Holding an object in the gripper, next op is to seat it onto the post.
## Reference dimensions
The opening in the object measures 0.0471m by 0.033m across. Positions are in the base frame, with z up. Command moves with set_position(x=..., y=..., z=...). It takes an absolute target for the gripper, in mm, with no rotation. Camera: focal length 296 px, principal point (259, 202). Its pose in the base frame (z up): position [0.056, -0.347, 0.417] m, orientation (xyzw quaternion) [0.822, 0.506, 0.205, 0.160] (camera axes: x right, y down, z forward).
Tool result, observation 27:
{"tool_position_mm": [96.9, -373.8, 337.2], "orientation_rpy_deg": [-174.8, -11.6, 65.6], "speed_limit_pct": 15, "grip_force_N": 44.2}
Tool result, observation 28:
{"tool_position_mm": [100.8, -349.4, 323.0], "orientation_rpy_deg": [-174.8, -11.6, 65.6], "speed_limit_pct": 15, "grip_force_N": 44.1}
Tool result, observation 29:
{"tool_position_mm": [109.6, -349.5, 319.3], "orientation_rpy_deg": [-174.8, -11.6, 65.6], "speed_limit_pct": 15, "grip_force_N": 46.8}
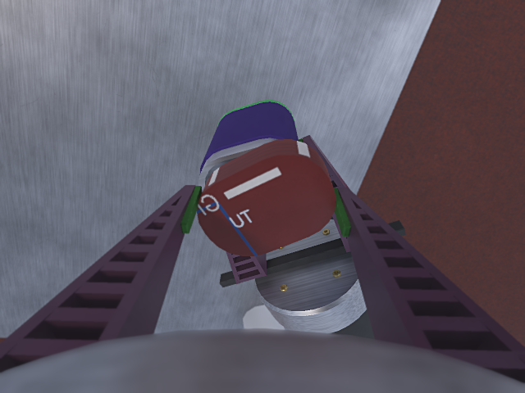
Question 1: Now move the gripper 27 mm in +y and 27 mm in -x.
set_position(x=82.6, y=-322.5, z=319.3)

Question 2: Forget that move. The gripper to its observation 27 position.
set_position(x=96.9, y=-373.8, z=337.2)

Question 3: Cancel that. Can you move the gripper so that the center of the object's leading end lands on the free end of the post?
set_position(x=111.6, y=-354.4, z=304.1)
